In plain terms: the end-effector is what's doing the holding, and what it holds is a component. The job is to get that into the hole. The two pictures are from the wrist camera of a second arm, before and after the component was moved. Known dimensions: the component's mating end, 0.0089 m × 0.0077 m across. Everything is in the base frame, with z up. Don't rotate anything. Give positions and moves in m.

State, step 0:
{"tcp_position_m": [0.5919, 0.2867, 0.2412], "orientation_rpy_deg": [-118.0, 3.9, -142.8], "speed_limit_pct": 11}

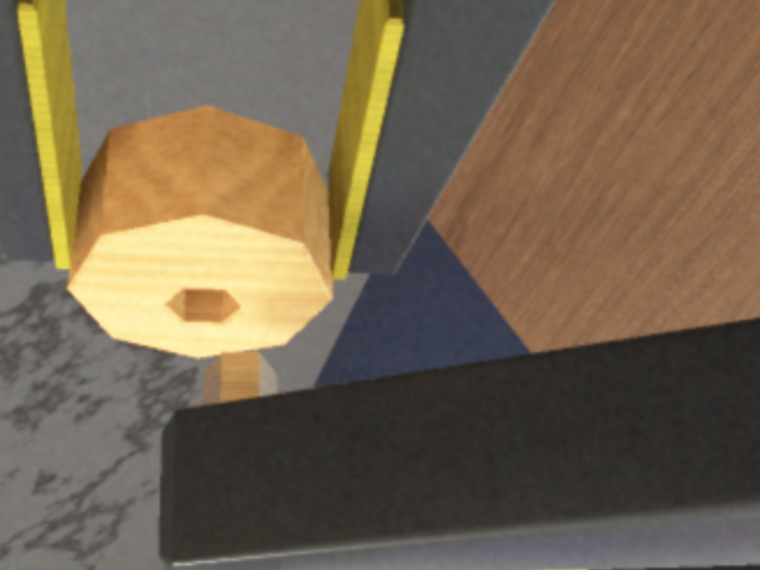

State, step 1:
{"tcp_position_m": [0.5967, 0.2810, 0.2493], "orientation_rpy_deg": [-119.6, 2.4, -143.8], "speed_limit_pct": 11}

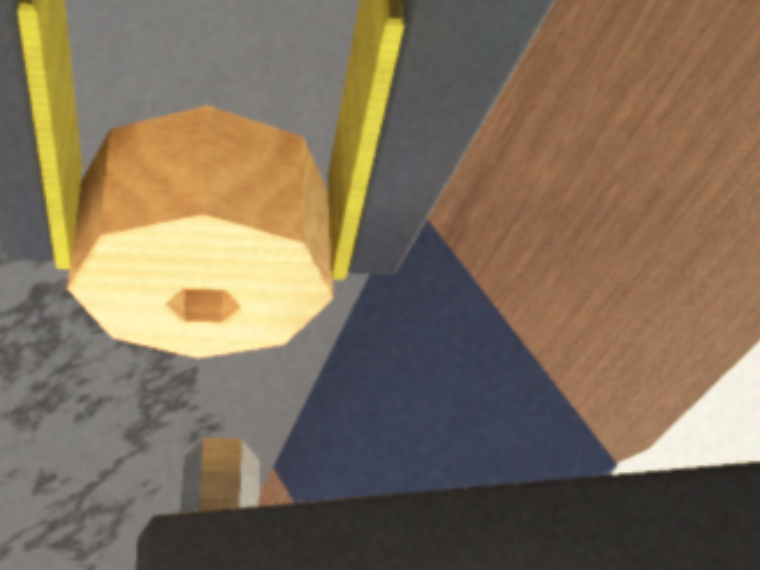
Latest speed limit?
11%

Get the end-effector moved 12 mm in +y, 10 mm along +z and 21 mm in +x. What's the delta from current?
[0.0210, 0.0120, 0.0100]

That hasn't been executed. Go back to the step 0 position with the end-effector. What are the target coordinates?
[0.5919, 0.2867, 0.2412]
